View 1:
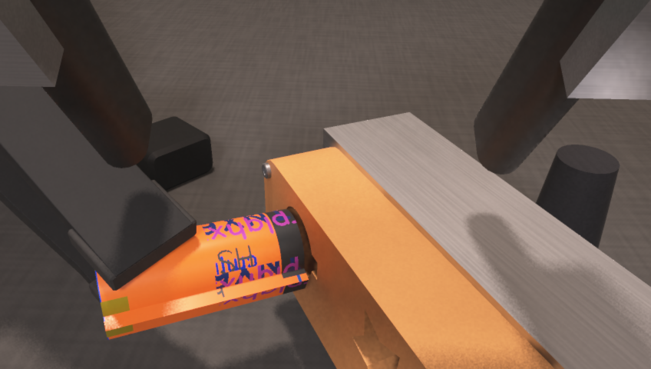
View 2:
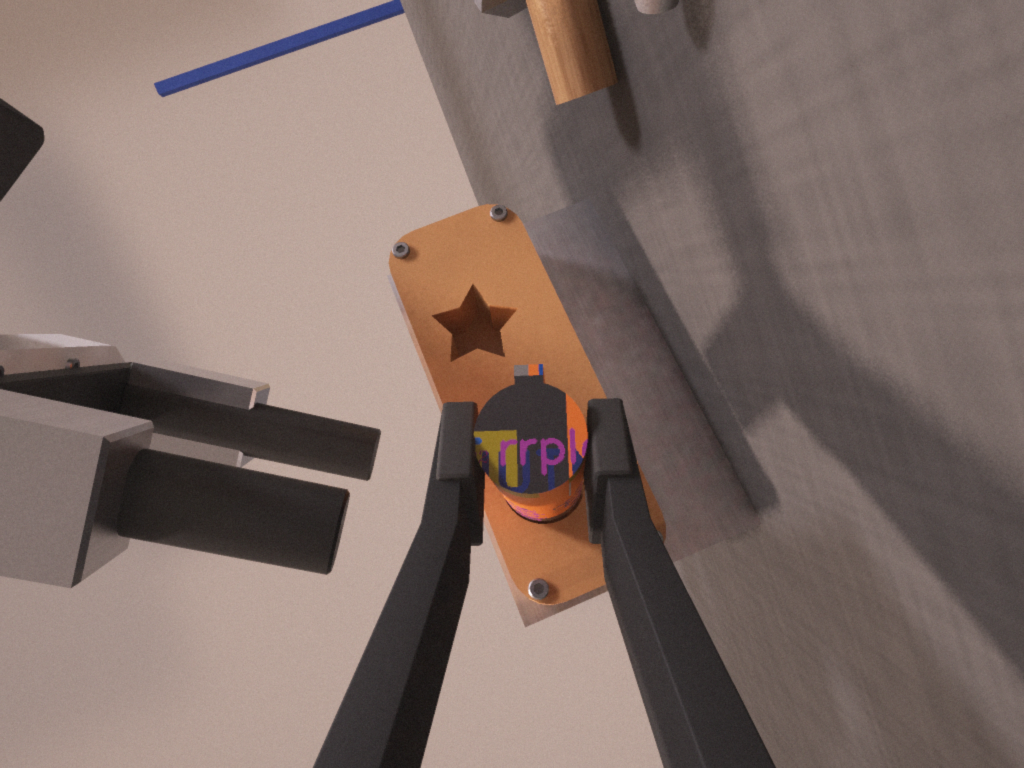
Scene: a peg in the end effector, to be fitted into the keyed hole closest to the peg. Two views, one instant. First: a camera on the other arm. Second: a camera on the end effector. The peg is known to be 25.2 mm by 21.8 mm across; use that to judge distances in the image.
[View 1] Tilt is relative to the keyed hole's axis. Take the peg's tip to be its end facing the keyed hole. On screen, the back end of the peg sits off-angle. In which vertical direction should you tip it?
Down

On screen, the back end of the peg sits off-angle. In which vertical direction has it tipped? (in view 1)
Up

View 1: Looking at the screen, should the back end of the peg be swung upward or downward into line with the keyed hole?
downward
